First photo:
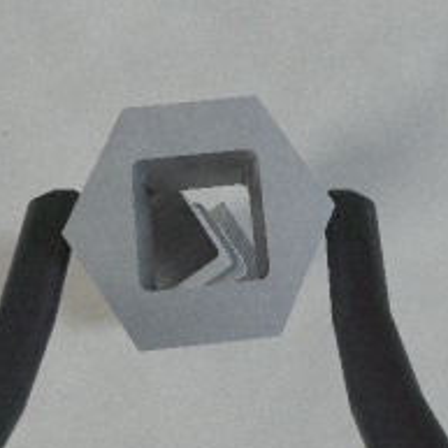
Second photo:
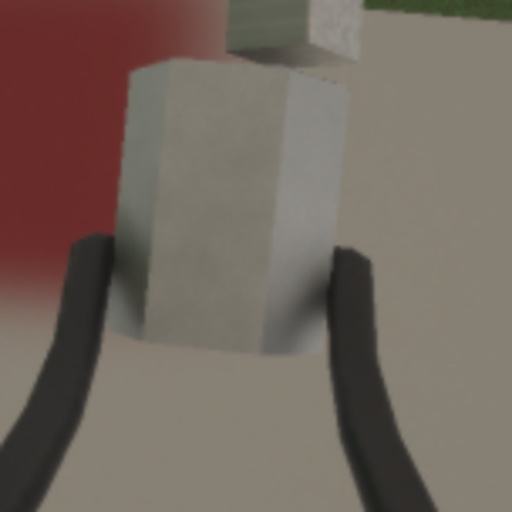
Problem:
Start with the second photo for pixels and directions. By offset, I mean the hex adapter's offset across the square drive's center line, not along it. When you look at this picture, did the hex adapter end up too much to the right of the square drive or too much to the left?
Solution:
left
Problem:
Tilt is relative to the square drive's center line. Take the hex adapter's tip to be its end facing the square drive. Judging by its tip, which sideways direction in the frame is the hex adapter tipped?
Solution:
Right
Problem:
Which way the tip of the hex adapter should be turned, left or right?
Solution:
It should be turned to the left.
